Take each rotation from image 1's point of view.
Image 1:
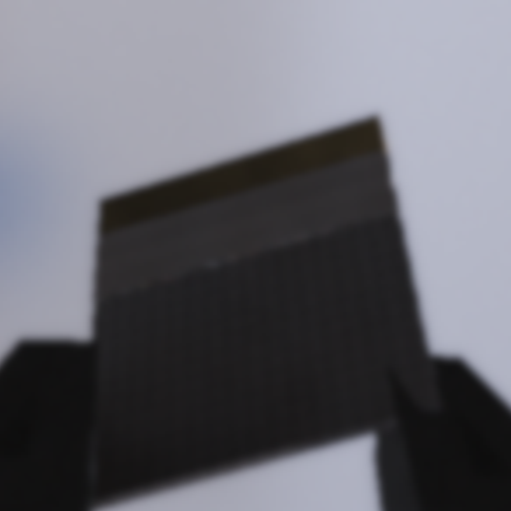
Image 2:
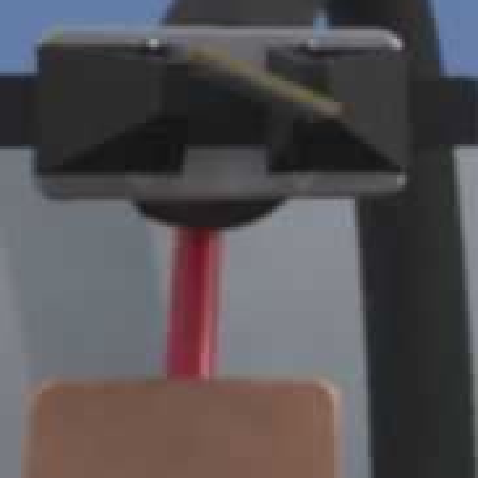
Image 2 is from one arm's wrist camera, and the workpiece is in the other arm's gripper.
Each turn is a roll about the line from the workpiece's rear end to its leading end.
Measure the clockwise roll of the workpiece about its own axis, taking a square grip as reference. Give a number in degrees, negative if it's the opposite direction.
-23
